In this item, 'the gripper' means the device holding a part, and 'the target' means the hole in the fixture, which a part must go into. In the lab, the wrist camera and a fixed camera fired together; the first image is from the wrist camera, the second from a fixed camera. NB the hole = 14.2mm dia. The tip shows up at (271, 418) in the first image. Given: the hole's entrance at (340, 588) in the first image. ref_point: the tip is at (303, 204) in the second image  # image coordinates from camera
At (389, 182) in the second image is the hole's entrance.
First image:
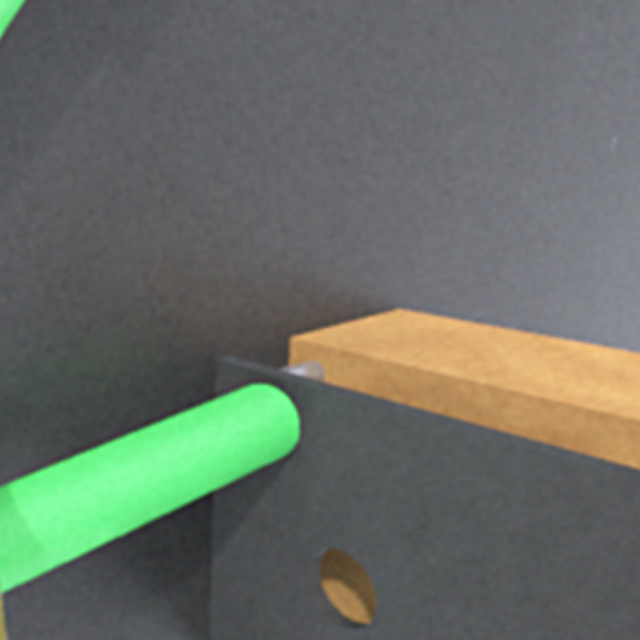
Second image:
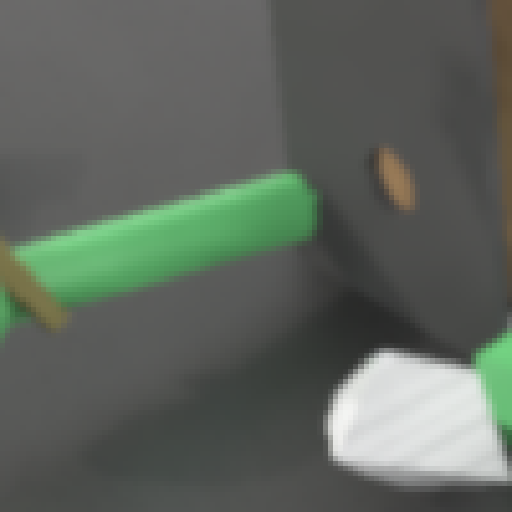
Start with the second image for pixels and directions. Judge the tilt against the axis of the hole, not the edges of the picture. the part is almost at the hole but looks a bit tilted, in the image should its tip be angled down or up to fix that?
its tip should be angled up.

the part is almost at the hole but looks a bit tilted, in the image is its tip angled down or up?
its tip is angled down.

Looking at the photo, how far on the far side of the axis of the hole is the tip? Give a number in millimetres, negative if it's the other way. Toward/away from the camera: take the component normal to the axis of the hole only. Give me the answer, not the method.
+31.0

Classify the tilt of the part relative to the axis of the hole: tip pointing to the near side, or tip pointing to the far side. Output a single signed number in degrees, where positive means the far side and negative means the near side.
+5

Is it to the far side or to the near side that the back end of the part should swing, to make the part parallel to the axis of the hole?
Far side
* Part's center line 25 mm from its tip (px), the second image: (199, 233)
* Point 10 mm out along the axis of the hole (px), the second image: (348, 201)
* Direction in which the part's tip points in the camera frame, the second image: [0.73, -0.23, 0.65]
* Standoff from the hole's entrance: 1.7 mm
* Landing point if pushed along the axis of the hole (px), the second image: (310, 201)
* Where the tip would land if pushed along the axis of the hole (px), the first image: (278, 416)

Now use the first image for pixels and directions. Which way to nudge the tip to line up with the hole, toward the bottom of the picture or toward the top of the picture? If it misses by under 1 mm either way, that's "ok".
Down

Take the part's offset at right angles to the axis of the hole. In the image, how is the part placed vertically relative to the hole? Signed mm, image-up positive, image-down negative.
+31.0 mm
